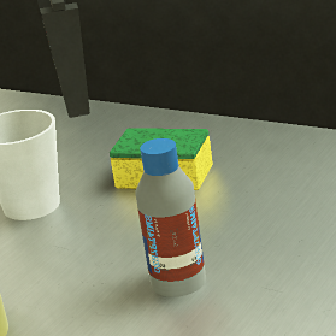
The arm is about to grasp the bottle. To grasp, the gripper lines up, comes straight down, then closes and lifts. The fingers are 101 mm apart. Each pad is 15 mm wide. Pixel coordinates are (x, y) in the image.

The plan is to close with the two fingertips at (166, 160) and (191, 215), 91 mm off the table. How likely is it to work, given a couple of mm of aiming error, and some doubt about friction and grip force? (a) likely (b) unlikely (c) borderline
c
